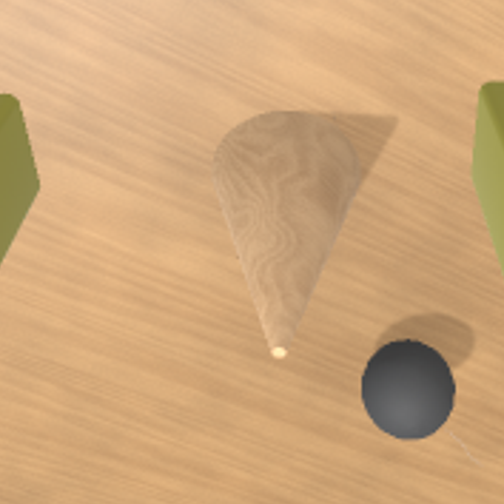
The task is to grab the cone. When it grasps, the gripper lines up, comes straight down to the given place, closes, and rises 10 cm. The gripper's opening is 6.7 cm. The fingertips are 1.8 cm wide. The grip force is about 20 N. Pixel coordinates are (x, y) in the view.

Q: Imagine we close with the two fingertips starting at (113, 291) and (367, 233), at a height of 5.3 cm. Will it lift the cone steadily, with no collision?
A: No
